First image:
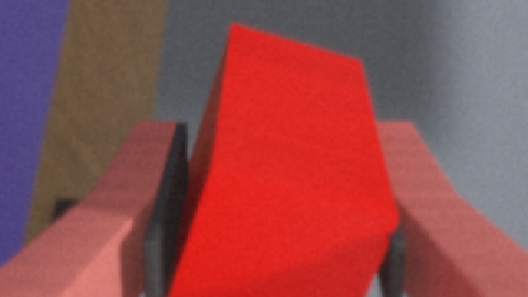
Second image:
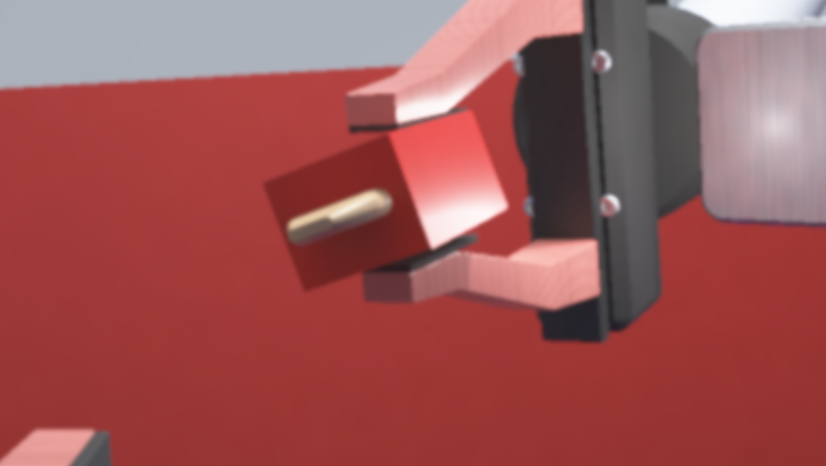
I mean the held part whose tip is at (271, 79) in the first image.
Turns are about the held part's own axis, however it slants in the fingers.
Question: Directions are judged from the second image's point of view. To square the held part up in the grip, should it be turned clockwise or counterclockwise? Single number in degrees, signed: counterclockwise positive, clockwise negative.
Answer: -17
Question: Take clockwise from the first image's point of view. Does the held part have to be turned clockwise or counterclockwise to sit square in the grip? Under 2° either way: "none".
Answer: Counterclockwise
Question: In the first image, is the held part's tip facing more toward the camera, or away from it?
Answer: Away
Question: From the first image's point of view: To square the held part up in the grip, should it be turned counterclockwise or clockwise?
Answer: Counterclockwise
